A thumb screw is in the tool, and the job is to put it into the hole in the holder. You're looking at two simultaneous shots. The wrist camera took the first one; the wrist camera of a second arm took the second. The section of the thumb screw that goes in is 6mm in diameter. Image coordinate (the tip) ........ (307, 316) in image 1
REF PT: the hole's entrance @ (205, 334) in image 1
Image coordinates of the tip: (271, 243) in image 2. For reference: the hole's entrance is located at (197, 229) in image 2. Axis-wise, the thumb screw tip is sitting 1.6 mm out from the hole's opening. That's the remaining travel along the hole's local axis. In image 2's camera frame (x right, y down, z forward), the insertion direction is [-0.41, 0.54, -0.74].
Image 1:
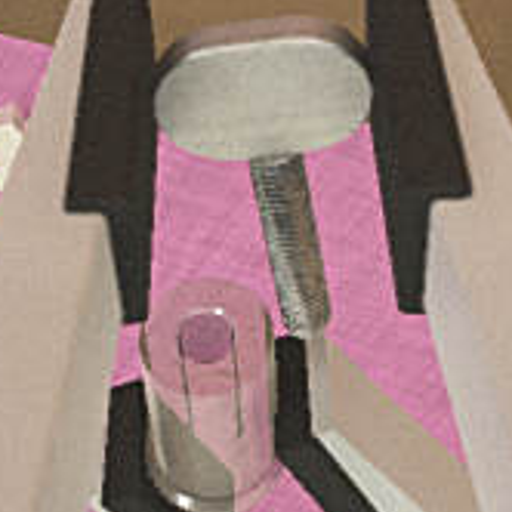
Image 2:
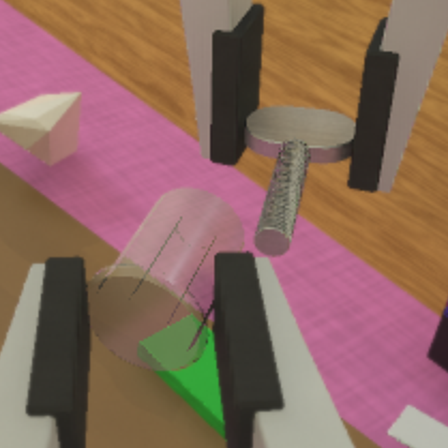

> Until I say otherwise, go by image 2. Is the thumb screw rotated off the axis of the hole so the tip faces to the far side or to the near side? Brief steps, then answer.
Tip at (271, 243)
30 mm back along its center line: (296, 149)
If it were straight, that would be at (313, 150)
The difference has a component of 6.6 px to the far side
At about 4.53 px/mm, that's 6.6 / 4.53 = 1.5 mm
Its back end leans asin(1.5 / 30) = 3° that way, so its tip points to the near side
Answer: near side
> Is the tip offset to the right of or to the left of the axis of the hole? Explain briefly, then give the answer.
Tip at (271, 243), hole at (197, 229)
Gap along the axis ≈ 1.6 mm
Pushed straight in, it lands at (268, 248)
Its miss has a component of 72.5 px right
Scale that way ≈ 6.27 px/mm
Offset = 72.5 / 6.27 = 11.6 mm
Answer: right
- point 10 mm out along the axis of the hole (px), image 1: (200, 280)
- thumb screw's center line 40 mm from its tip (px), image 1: (257, 65)
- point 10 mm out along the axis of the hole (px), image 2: (216, 196)
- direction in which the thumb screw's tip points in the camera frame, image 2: [-0.30, 0.55, -0.78]
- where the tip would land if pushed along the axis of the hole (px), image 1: (307, 325)
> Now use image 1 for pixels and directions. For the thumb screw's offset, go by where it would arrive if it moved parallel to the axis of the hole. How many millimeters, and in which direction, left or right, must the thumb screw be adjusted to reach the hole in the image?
12.0 mm, left
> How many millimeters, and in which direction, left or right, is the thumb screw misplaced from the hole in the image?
12.0 mm, right
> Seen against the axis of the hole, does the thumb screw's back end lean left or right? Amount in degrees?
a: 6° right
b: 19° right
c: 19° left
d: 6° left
d
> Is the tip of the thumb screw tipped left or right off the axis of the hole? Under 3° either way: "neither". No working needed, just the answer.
right
